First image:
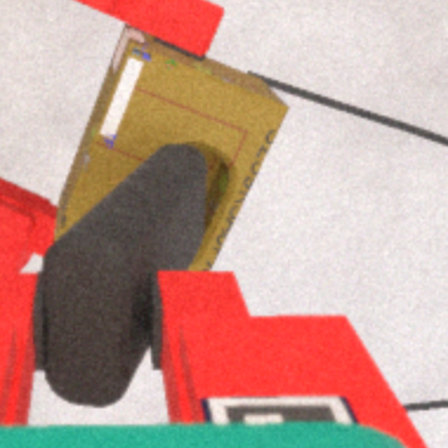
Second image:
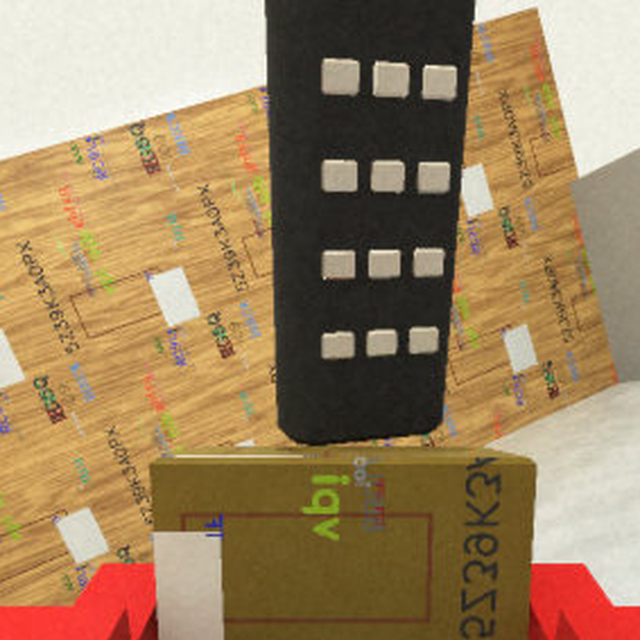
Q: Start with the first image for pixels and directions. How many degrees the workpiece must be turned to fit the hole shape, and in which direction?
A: 21° clockwise
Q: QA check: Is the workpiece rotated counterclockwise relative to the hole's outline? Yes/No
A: Yes
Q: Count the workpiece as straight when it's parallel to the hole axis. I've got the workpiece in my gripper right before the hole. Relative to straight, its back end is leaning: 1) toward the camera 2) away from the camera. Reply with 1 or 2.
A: 1
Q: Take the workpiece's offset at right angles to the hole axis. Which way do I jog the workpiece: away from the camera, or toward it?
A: away
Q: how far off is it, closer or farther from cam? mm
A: closer, 4 mm
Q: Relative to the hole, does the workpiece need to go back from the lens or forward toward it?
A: Back from the lens, 4 mm.
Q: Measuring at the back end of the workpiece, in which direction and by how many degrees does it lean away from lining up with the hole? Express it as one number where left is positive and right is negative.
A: +13°
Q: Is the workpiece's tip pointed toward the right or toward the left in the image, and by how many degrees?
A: Toward the right, 13°
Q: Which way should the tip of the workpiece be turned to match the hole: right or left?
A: Left
